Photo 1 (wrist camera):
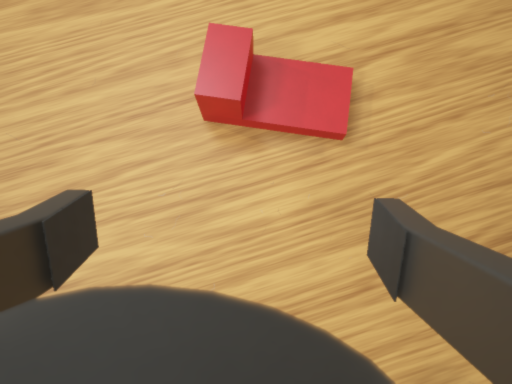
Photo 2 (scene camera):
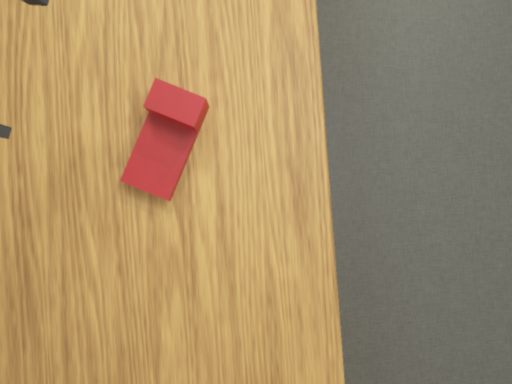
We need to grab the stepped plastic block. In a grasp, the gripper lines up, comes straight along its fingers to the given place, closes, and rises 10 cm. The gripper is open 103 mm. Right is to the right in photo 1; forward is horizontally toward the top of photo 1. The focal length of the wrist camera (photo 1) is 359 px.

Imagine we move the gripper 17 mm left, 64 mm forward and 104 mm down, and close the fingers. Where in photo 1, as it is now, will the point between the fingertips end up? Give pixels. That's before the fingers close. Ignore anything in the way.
[218, 151]

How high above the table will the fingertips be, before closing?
13 mm

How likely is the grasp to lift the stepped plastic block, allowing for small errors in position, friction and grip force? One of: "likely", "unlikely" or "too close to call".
unlikely

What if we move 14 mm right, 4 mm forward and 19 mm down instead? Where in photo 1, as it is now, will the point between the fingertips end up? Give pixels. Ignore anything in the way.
[268, 220]

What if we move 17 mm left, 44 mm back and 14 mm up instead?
[172, 356]
